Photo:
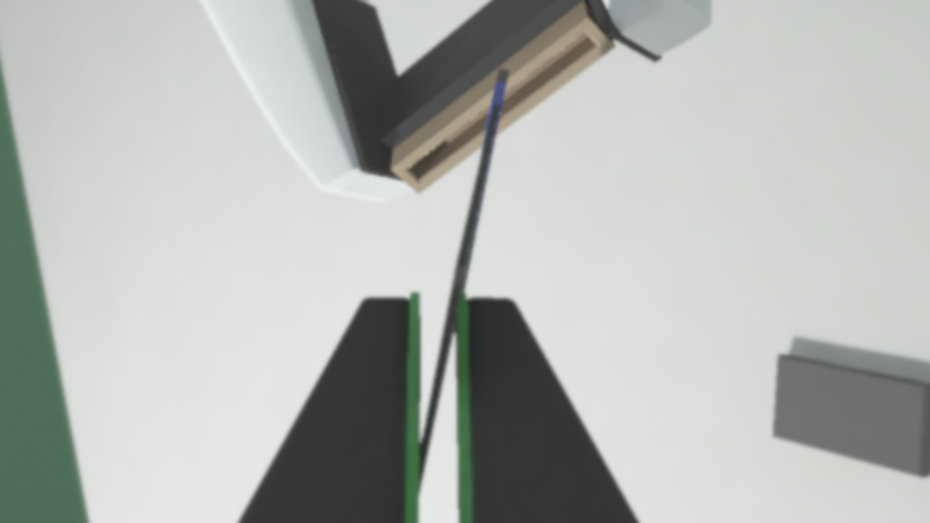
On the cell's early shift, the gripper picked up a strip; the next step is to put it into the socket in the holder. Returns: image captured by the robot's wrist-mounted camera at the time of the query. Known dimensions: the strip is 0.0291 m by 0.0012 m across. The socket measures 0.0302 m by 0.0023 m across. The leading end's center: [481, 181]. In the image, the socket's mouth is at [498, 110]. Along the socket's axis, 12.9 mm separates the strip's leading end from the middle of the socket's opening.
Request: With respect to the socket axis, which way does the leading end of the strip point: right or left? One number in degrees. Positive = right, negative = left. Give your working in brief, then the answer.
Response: Leading end at [481, 181]
30 mm back along its center line: [448, 335]
If it were straight, that would be at [482, 367]
The difference has a component of 33.7 px left
At about 11.01 px/mm, that's 33.7 / 11.01 = 3.1 mm
Its rear end leans asin(3.1 / 30) = 6° that way, so its leading end points right
So: 6

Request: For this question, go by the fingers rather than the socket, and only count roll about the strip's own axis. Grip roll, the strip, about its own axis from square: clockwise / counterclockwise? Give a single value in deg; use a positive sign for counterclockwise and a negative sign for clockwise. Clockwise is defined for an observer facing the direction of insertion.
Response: -9

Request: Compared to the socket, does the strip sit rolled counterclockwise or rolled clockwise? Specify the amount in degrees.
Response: 39° counterclockwise

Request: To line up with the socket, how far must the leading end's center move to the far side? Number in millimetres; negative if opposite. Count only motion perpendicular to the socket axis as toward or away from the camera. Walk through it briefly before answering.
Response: Leading end at [481, 181], socket at [498, 110]
Gap along the axis ≈ 12.9 mm
Pushed straight in, it lands at [481, 125]
Its miss has a component of 14.2 px to the far side
Scale that way ≈ 6.7 px/mm
Offset = 14.2 / 6.7 = 2.1 mm
So: -2.1

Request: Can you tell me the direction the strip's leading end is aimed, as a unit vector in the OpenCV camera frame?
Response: [0.18, -0.37, 0.91]

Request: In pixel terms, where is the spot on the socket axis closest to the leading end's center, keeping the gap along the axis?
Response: [500, 166]
